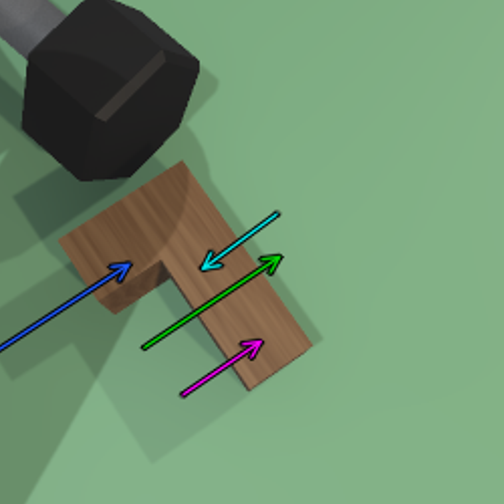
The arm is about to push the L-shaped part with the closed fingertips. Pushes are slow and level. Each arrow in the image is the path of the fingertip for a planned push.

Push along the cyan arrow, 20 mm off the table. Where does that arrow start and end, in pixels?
From (277, 214) to (203, 268)

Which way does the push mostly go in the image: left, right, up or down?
left

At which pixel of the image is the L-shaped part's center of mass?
(192, 275)

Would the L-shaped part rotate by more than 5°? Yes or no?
No
